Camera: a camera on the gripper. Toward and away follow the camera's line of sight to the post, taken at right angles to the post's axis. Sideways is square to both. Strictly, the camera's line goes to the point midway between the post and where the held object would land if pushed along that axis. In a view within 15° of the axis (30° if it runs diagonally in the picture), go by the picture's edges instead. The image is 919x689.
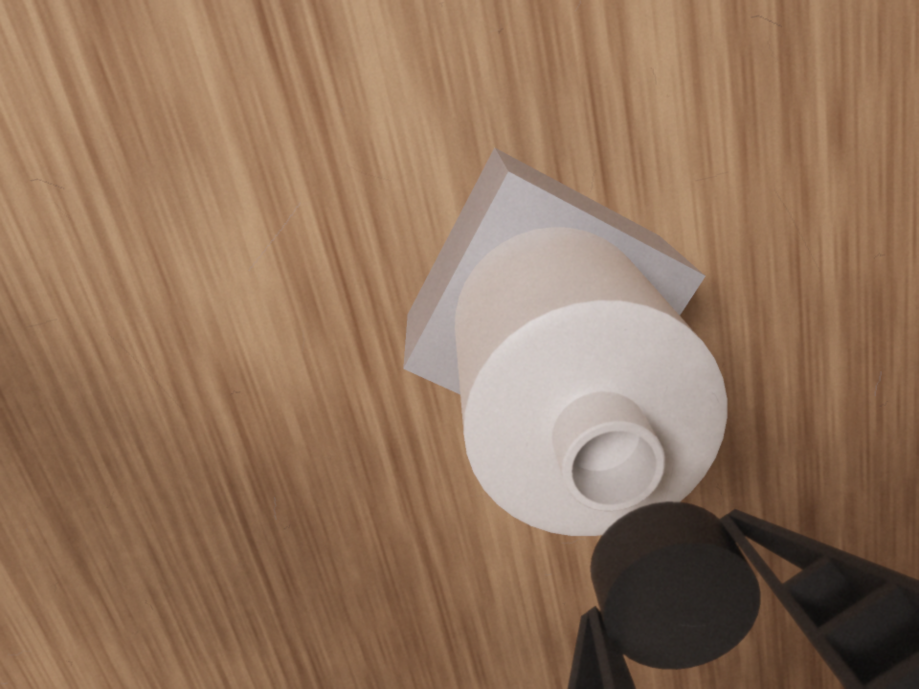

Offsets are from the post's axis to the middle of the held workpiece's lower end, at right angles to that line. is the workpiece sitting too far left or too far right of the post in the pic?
too far right
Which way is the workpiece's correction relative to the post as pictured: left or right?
Left
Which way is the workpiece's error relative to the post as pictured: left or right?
Right
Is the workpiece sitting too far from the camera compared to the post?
Yes
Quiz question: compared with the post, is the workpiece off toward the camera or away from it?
Away from it
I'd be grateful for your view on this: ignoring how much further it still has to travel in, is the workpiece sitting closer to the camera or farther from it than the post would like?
farther
